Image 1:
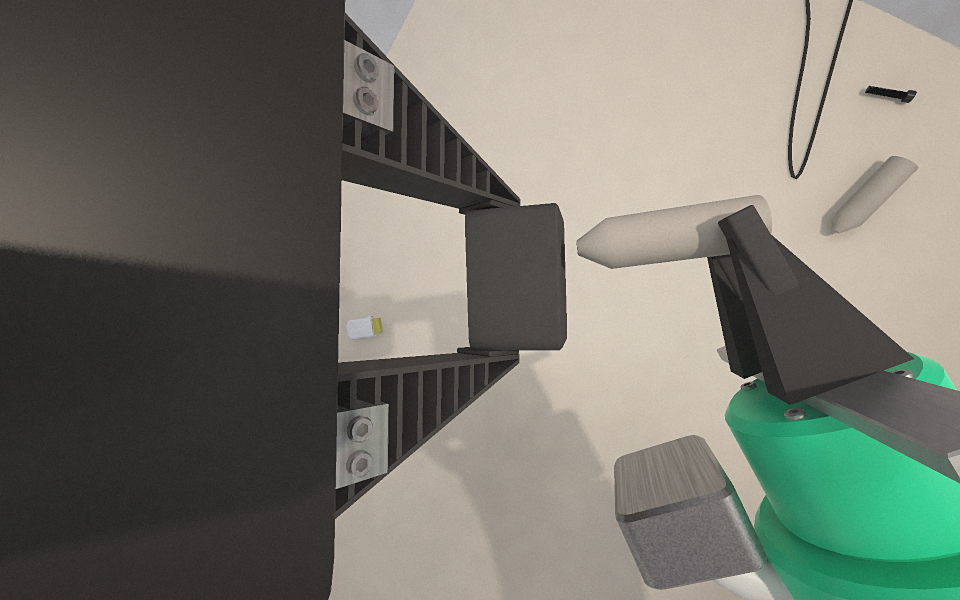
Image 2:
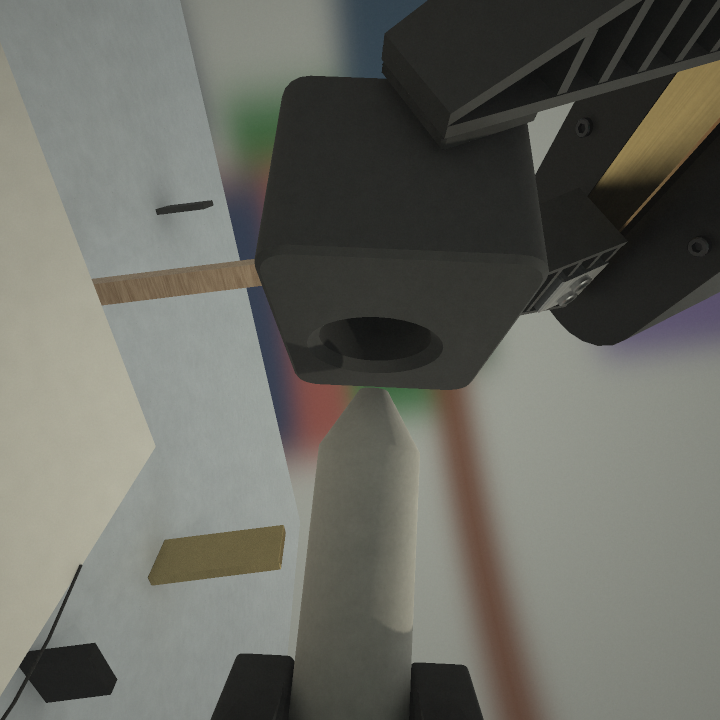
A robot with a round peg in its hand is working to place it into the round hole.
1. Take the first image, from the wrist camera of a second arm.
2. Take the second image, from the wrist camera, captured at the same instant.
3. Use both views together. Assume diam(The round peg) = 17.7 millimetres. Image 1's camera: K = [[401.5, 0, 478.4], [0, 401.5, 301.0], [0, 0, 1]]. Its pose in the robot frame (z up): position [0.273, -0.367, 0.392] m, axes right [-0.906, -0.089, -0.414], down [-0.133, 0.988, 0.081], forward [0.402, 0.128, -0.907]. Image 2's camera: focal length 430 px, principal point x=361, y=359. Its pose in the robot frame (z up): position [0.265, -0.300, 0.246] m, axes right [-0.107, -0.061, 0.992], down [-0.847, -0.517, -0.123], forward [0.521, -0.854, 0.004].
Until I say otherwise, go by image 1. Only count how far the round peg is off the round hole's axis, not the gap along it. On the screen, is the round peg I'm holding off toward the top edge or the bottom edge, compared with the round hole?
top
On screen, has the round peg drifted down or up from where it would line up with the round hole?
Up
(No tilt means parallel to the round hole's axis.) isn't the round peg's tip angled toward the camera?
yes
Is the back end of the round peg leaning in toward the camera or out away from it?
away
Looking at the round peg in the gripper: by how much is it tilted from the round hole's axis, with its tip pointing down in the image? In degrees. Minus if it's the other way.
+5
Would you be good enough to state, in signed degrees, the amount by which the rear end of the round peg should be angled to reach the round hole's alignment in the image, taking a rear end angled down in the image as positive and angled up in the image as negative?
+5°
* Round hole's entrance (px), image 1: x=563, y=269
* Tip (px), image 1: x=577, y=248
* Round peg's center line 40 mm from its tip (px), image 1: x=701, y=230
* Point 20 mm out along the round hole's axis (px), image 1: x=622, y=267
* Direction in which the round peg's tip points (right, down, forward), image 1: [-0.97, 0.11, 0.23]
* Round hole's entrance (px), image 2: x=374, y=349
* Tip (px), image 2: x=373, y=391
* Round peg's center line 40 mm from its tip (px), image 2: x=354, y=643
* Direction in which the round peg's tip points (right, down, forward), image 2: [0.08, -0.95, 0.31]
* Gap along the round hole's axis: 5.1 mm
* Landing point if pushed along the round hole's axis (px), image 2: x=374, y=365
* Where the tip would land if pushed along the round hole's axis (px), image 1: x=562, y=248
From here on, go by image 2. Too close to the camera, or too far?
Too far.
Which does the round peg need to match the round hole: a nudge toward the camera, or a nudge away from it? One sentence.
It needs a nudge toward the camera.
